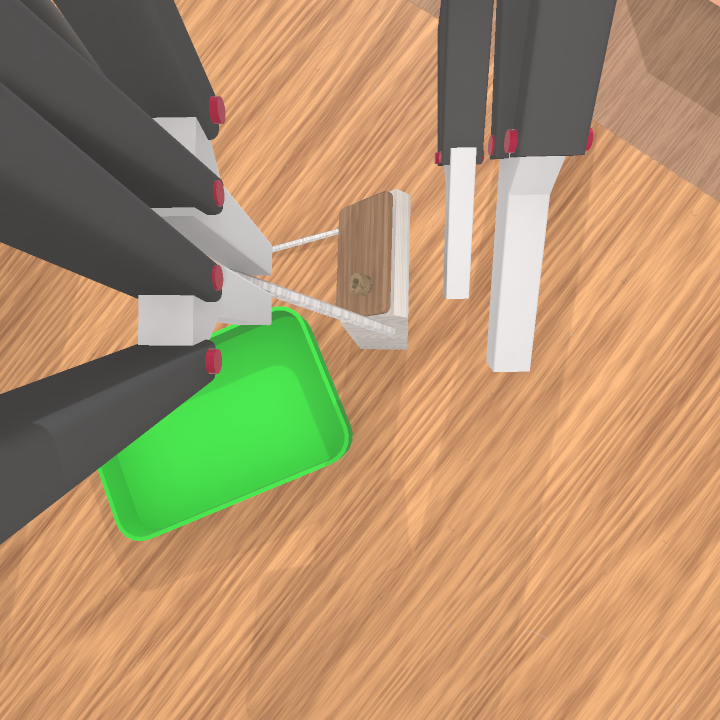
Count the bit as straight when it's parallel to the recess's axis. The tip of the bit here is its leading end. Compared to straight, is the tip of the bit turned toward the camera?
No

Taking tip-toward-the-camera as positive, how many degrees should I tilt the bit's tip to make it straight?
4 degrees

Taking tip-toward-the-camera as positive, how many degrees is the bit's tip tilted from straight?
-4 degrees

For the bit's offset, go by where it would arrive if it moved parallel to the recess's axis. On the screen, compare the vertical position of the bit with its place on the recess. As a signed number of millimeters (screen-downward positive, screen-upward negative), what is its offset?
+16 mm

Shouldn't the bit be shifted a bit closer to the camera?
No

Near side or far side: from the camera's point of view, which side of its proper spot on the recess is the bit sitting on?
Near side

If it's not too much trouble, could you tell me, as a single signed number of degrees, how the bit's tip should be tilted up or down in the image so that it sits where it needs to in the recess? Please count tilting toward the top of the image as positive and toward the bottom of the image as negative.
+7°

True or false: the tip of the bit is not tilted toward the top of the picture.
True

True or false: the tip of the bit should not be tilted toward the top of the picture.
False
